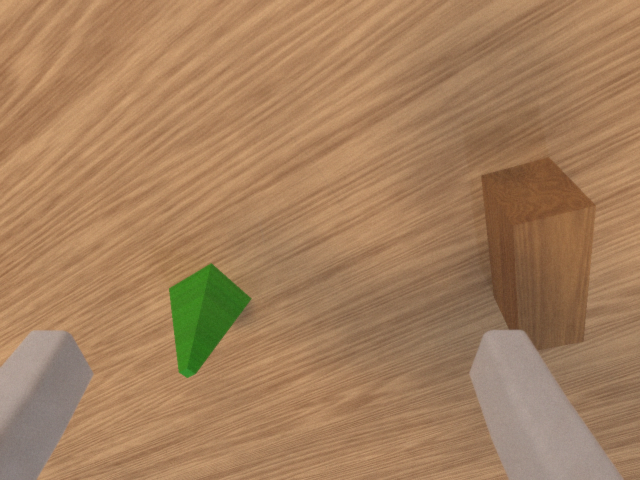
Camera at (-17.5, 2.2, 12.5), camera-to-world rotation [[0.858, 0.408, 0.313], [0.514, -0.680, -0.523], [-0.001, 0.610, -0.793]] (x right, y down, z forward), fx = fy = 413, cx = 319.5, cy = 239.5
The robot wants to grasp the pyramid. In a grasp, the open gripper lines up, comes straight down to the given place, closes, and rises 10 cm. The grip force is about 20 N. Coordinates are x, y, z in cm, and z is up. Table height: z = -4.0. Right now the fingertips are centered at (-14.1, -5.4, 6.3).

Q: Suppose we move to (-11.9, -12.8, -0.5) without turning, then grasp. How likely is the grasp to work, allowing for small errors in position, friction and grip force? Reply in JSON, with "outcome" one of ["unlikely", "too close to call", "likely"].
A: {"outcome": "too close to call"}

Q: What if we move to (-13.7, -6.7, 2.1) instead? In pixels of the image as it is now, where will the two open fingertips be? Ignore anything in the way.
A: (140, 277) and (419, 277)

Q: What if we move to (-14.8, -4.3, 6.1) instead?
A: (64, 311) and (486, 310)

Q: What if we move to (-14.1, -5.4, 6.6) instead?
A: (76, 368) and (480, 367)
